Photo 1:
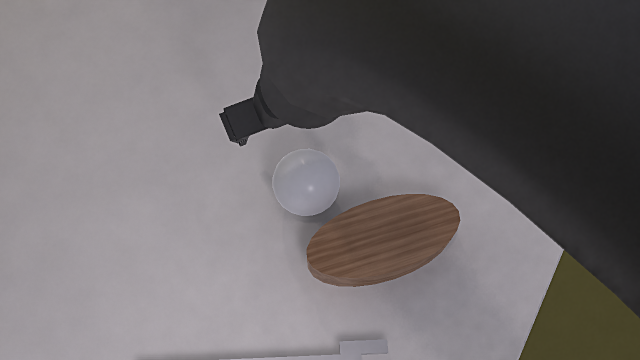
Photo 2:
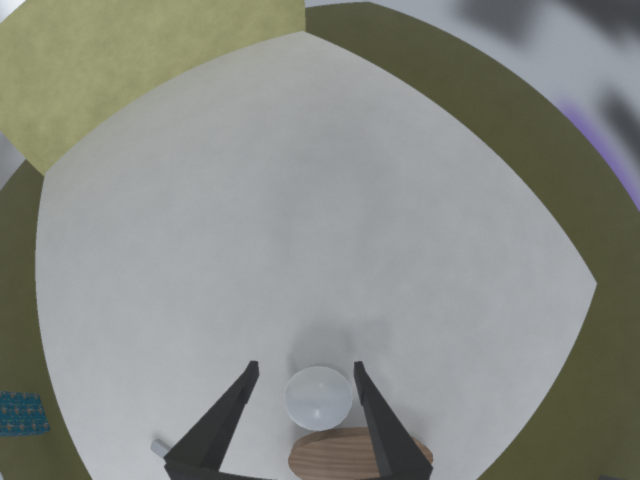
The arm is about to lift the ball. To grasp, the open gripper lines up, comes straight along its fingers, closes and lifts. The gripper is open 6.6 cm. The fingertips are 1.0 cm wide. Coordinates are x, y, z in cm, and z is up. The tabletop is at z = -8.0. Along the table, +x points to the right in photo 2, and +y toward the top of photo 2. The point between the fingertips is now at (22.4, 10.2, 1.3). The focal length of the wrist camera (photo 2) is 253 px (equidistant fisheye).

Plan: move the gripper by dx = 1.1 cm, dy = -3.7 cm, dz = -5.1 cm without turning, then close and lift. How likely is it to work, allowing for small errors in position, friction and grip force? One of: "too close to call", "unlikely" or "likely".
too close to call
